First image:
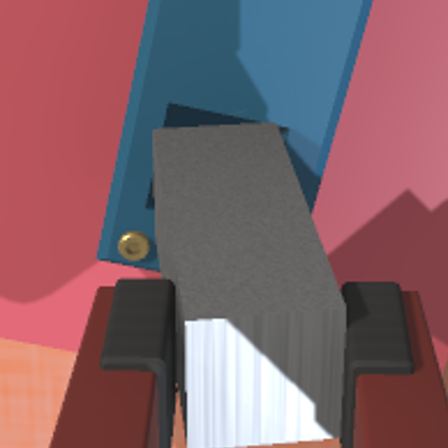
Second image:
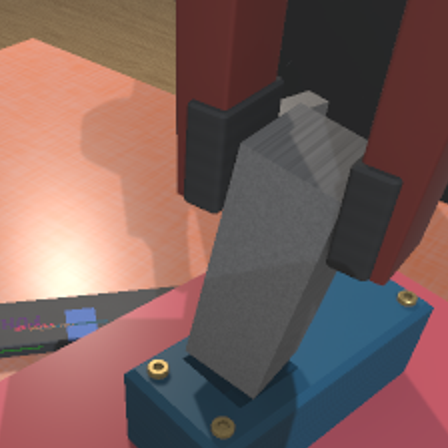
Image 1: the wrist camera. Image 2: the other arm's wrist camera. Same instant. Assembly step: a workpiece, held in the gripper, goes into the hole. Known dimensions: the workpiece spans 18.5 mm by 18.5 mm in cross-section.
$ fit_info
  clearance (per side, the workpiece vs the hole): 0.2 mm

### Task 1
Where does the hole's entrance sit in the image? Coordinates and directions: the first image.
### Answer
[216, 169]
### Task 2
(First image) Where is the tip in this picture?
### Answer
[214, 180]
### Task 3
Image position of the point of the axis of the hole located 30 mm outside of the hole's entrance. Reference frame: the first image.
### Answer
[207, 275]
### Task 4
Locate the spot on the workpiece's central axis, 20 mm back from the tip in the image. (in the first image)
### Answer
[232, 248]
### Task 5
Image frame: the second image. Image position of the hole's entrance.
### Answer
[240, 363]
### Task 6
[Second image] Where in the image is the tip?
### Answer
[242, 350]
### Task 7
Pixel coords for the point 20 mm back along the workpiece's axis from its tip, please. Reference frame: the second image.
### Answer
[267, 286]
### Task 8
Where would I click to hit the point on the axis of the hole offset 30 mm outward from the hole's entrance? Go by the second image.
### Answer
[258, 253]
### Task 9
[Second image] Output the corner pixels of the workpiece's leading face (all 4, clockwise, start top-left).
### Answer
[185, 350], [231, 307], [296, 350], [253, 399]
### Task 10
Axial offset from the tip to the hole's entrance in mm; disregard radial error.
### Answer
3.8 mm
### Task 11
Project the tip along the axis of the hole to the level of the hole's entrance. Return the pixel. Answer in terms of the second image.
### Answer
[240, 362]
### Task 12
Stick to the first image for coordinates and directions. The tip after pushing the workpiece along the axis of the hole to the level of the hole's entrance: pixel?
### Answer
[215, 168]
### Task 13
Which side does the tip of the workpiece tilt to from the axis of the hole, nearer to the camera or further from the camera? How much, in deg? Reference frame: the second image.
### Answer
4° further
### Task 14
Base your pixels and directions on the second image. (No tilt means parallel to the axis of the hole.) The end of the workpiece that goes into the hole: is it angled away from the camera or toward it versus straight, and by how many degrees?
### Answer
Away from the camera, 4°
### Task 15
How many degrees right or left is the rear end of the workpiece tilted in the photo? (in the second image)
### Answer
8° right.
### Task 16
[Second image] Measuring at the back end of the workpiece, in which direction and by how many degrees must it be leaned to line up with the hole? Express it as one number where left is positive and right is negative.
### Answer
+8°
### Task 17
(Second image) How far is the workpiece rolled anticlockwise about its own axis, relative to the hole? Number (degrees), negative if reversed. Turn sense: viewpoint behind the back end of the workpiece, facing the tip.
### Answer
+12
